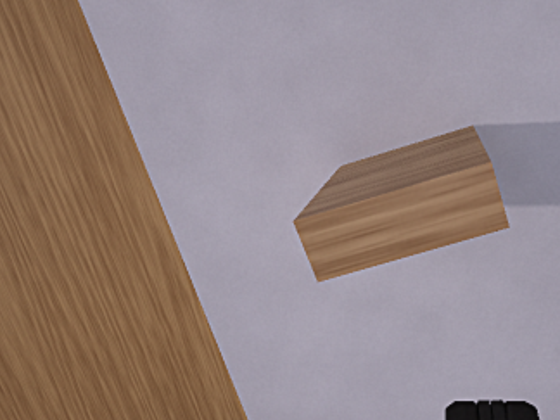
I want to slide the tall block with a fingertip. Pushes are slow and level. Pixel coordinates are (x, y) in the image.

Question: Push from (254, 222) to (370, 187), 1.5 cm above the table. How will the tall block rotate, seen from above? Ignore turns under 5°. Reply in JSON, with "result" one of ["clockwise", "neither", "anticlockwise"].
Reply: {"result": "neither"}

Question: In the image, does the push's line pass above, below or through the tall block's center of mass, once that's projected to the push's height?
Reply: Through it

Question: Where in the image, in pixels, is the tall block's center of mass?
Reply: (408, 190)

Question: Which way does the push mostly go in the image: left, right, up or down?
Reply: right
